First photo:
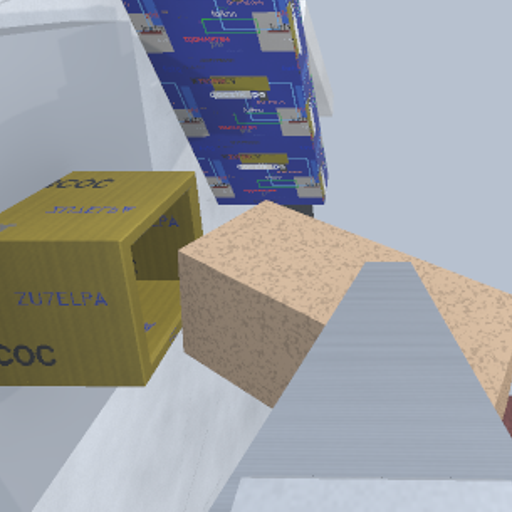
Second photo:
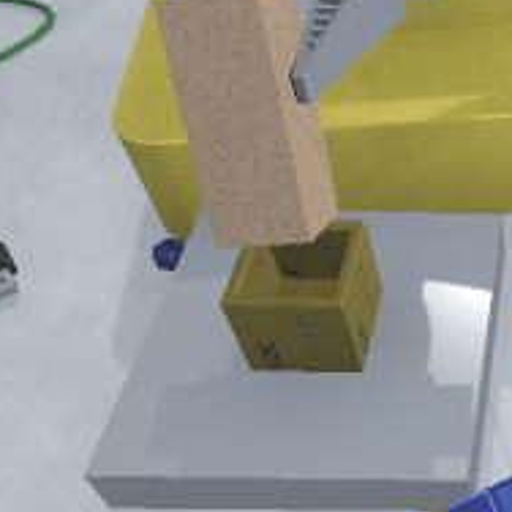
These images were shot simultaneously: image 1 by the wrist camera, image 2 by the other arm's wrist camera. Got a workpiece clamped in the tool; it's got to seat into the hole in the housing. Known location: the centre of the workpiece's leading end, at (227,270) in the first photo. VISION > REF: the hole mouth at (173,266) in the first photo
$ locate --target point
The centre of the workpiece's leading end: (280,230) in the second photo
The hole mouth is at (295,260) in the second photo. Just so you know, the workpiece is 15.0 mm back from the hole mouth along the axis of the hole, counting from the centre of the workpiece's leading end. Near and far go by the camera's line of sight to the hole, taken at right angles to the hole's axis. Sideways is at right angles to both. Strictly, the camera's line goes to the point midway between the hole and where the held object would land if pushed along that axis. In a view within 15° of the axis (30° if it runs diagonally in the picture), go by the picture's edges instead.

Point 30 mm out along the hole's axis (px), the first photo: (280,266)
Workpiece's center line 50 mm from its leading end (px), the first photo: (384,348)
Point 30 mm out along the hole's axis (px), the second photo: (272,198)
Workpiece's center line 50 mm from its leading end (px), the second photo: (246,82)
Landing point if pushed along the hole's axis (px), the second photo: (291,260)
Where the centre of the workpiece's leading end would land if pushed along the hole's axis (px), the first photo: (174,270)
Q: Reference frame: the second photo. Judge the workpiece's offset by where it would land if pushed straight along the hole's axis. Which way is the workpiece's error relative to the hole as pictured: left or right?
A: Left
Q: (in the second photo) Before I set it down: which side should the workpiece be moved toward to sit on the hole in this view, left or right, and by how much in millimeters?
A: Right, 1.3 millimeters
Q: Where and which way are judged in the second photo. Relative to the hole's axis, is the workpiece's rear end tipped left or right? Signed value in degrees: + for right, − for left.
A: 7
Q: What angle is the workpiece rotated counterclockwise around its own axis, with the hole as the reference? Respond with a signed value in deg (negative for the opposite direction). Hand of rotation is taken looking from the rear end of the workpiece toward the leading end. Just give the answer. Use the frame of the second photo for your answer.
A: 1
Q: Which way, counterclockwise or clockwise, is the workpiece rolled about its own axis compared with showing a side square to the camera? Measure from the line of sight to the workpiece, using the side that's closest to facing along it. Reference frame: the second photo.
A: Clockwise
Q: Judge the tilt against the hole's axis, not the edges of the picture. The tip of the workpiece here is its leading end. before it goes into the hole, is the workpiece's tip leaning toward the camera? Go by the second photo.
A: yes
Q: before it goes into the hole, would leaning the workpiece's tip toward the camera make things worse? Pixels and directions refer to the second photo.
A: yes
